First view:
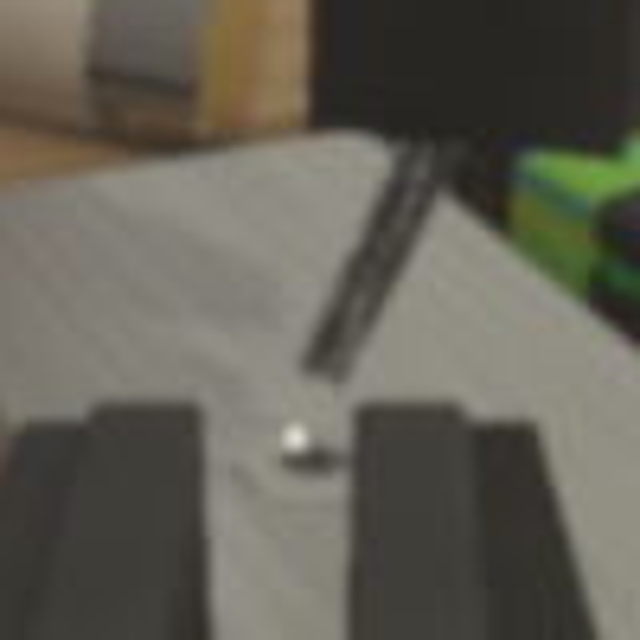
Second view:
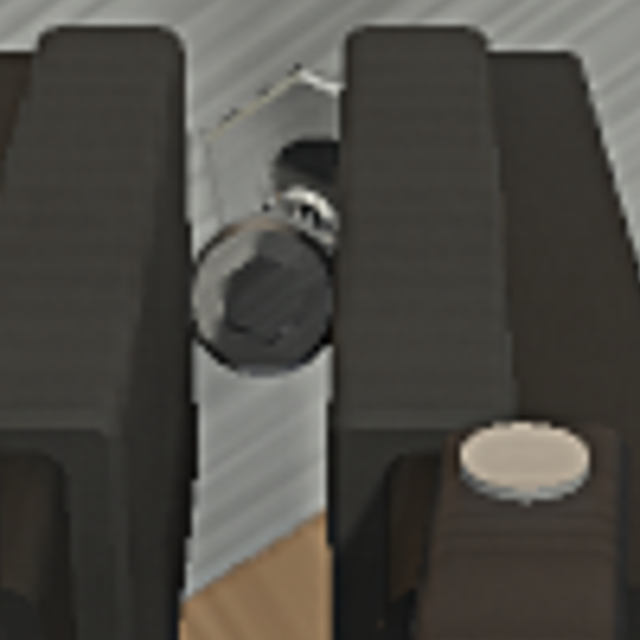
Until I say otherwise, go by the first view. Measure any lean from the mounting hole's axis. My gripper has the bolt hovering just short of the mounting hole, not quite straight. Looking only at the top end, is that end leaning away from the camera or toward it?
Toward the camera.

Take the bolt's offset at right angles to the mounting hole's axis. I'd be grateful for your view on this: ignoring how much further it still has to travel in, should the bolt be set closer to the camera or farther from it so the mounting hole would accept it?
closer

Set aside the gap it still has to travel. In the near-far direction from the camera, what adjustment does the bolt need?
Move it nearer the camera.

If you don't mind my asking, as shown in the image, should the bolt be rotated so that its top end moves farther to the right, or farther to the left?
Its top end should move 20.7° farther to the left.

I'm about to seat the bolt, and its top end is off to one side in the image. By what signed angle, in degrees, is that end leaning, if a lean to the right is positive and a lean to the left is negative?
20.7°
